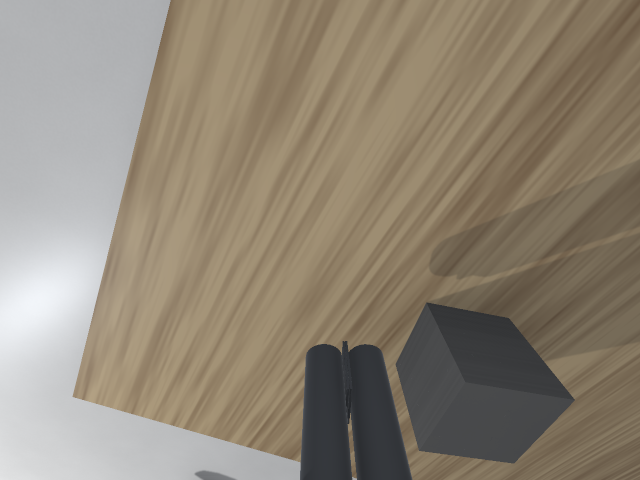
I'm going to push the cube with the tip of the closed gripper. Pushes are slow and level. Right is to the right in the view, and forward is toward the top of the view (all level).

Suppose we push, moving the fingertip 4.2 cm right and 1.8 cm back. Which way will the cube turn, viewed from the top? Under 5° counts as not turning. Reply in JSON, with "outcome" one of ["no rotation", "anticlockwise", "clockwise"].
{"outcome": "no rotation"}
